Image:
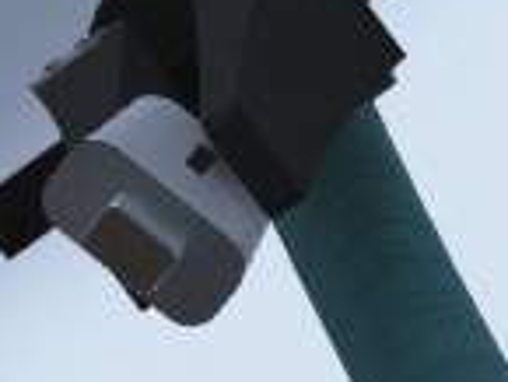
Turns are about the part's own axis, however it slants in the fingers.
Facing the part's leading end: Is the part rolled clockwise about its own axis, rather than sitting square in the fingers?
No
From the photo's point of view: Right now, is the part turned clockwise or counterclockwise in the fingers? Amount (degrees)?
16° counterclockwise
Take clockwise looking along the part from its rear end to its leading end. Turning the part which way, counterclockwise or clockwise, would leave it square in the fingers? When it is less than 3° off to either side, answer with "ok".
Counterclockwise
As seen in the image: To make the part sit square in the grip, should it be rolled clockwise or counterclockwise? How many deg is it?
16° clockwise
